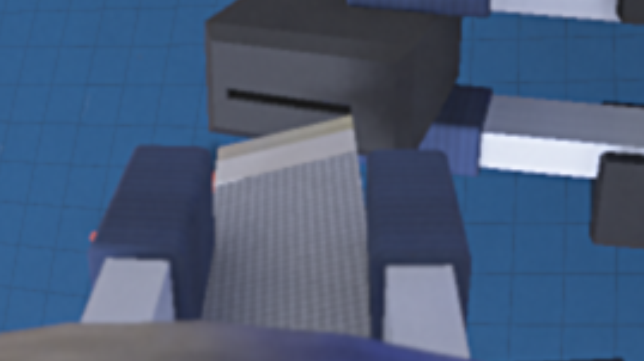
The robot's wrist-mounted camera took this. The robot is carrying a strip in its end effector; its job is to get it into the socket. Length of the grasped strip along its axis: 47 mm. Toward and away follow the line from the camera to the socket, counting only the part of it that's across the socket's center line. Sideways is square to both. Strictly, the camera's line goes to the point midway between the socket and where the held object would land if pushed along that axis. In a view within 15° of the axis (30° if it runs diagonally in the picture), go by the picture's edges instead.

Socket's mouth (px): (287, 102)
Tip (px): (285, 134)
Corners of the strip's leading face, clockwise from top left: (219, 147), (351, 115), (352, 120), (220, 152)
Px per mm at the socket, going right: 6.3
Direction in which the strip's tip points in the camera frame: [-0.06, -0.37, 0.93]
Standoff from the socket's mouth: 0.0127 m
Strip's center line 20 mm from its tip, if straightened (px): (229, 195)
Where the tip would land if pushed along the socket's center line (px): (314, 102)
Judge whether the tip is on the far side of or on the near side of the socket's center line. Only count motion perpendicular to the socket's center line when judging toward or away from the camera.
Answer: Near side
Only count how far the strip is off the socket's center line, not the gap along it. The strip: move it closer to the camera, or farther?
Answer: Farther
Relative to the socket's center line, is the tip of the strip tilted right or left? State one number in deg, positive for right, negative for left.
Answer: -19
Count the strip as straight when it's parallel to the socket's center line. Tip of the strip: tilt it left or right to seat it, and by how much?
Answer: Right by 19°
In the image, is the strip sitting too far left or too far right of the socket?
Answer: Right
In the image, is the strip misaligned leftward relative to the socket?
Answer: No
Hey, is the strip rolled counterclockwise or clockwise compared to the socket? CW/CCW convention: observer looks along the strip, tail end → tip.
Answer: Counterclockwise
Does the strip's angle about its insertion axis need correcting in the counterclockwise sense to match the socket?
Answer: No.
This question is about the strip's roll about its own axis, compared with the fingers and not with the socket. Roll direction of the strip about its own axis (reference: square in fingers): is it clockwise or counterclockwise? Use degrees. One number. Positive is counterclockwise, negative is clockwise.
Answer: 15
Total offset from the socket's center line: 0.0044 m
